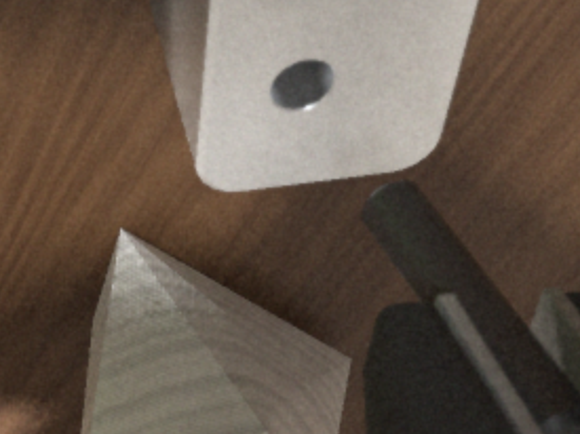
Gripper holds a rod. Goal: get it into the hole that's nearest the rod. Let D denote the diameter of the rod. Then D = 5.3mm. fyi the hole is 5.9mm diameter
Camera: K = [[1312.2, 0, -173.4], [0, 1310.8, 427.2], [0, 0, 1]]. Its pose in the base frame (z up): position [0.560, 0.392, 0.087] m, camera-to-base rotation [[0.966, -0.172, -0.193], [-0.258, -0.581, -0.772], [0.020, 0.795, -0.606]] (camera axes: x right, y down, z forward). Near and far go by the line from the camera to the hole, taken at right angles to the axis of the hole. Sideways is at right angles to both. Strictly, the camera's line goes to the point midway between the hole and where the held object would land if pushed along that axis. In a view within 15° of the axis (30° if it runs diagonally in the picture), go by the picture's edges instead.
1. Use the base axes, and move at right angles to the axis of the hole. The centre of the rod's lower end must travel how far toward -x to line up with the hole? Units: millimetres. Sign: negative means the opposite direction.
+3.0

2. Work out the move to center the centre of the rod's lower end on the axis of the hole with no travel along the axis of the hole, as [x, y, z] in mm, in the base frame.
[-3.0, -0.9, 0.0]

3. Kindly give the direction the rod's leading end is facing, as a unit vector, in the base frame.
[-0.22, 0.05, -0.97]

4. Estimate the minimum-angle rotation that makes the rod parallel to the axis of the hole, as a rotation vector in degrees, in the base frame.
[-3, -13, 0]

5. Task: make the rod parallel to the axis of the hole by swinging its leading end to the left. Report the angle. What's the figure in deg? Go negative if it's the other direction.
-11

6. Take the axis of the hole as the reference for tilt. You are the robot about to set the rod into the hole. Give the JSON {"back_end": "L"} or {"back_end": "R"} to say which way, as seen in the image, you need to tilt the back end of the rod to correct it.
{"back_end": "L"}

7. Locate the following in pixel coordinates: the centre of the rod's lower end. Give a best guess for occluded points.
(385, 197)

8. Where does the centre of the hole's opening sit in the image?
(302, 86)

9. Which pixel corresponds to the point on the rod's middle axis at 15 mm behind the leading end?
(476, 319)

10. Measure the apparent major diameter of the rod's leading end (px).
45 px

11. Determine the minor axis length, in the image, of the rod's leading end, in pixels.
23 px

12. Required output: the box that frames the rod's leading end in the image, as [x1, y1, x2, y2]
[365, 181, 405, 212]

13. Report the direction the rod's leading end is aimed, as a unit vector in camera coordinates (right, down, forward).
[-0.24, -0.77, 0.59]

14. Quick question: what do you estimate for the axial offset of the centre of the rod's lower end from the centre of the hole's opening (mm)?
17.5 mm

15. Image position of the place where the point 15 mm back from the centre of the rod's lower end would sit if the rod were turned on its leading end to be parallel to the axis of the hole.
(436, 324)

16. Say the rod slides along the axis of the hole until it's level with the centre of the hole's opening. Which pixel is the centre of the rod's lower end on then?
(334, 72)
